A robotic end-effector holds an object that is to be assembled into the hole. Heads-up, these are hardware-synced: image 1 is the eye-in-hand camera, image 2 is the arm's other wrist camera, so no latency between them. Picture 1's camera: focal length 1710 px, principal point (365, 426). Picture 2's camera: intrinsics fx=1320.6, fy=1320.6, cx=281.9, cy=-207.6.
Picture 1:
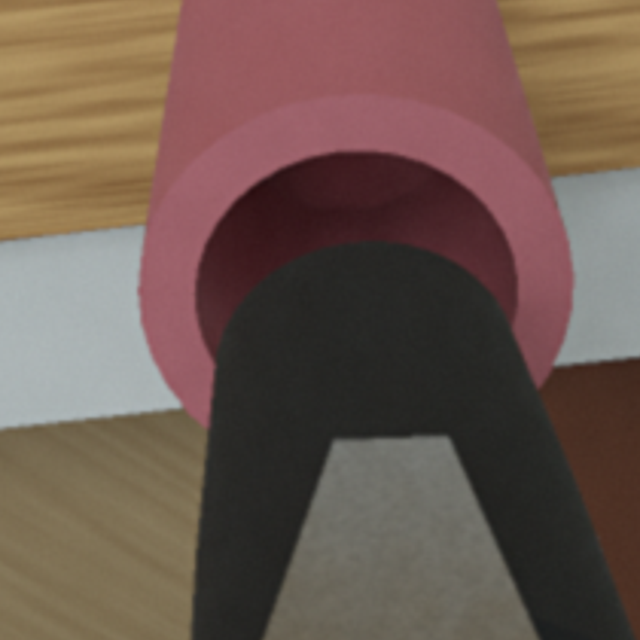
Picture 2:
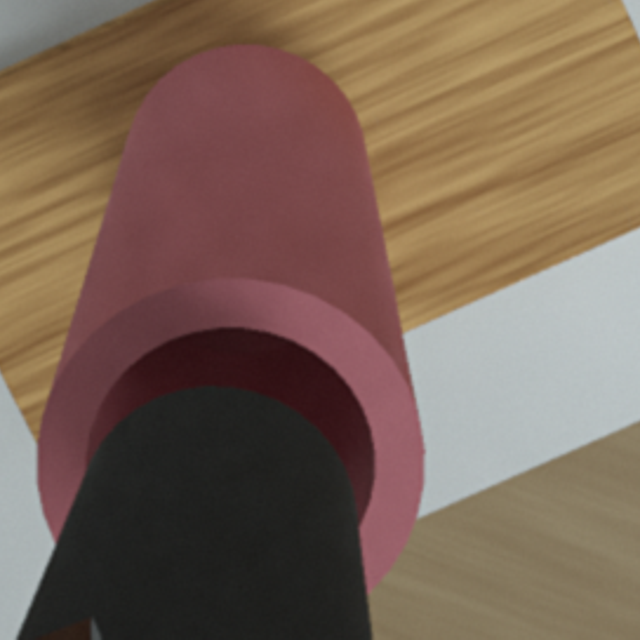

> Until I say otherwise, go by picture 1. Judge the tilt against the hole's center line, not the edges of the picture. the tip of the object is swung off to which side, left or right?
left
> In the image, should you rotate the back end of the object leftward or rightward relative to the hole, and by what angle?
Leftward, 2.4°
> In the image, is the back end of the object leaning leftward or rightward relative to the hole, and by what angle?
Rightward, 2.4°
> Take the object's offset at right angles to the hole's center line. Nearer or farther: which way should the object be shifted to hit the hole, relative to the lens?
Nearer
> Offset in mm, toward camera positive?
-1.5 mm
